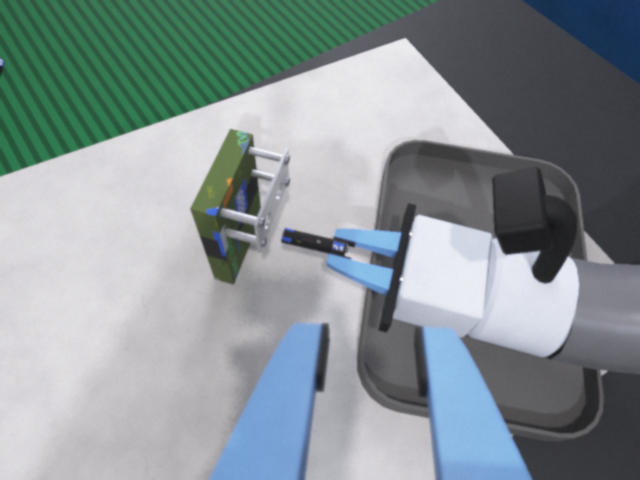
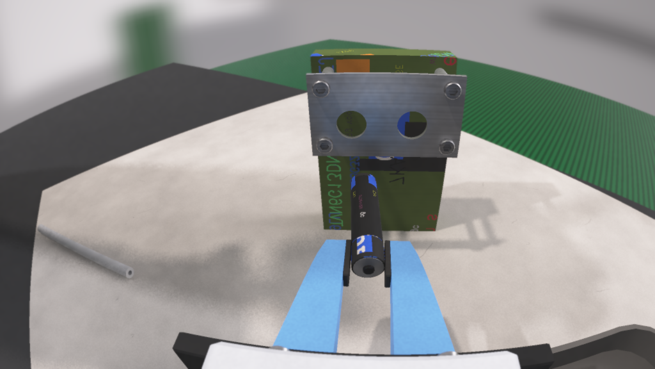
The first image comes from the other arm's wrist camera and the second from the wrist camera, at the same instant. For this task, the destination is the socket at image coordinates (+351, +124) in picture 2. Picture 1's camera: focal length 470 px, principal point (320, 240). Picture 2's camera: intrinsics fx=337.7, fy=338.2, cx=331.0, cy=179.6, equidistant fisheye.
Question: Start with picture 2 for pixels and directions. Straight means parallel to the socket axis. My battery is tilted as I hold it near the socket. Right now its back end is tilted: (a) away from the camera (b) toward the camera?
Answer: a
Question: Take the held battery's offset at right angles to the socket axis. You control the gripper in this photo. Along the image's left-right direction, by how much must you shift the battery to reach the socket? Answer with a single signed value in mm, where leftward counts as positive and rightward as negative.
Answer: +6.4 mm
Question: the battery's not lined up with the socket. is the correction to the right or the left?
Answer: to the left
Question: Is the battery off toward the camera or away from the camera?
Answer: away from the camera
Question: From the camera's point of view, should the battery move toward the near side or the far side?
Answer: Toward the near side.
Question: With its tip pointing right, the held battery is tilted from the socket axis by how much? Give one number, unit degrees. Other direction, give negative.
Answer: -4
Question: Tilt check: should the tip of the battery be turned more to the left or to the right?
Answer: right
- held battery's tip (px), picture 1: (282, 235)
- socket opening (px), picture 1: (267, 220)
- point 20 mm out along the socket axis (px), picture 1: (298, 228)
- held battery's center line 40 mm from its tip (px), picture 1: (340, 248)
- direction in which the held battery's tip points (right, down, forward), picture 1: [-0.97, -0.23, 0.01]
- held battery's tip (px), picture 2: (363, 183)
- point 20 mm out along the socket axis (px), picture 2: (348, 148)
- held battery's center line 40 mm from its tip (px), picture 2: (368, 258)
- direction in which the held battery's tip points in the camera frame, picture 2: [0.04, -0.58, 0.81]
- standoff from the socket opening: 0.78 cm
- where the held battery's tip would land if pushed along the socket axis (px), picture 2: (363, 172)
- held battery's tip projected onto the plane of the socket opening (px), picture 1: (271, 232)
